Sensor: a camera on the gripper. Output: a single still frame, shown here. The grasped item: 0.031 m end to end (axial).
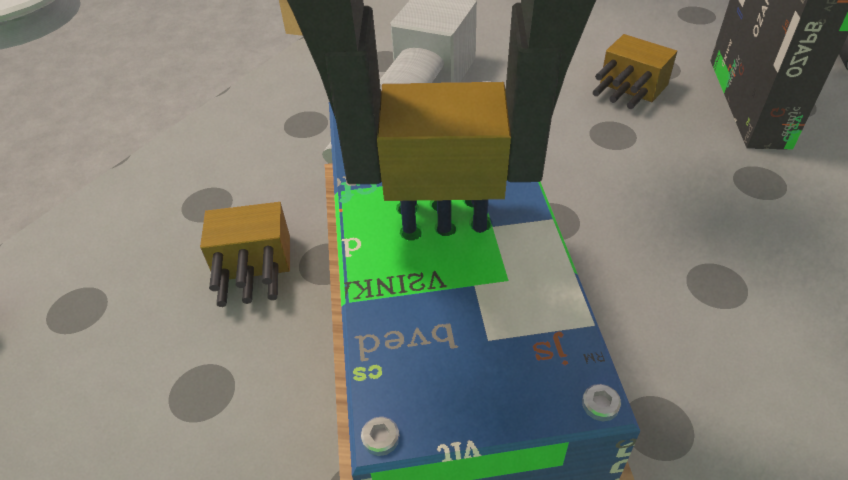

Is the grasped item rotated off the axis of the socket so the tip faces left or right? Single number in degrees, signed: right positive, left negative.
0
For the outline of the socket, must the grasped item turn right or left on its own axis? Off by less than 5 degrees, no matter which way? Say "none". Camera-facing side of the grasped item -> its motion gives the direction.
Right
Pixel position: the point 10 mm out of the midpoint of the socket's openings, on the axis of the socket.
(442, 183)
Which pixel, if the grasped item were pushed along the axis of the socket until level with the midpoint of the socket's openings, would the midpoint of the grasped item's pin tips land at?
(444, 216)
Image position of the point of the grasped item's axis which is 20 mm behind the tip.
(443, 150)
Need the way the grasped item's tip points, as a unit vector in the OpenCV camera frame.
[0.02, 0.65, 0.76]
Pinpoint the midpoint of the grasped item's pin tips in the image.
(444, 214)
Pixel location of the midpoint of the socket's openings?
(443, 215)
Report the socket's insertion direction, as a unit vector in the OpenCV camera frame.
[0.03, 0.69, 0.72]
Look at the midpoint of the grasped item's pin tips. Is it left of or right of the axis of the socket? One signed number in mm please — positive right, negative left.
+0.2
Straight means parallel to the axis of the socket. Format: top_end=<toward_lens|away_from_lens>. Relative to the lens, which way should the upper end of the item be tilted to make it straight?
top_end=away_from_lens
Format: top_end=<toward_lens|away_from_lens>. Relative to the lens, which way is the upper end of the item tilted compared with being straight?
top_end=toward_lens
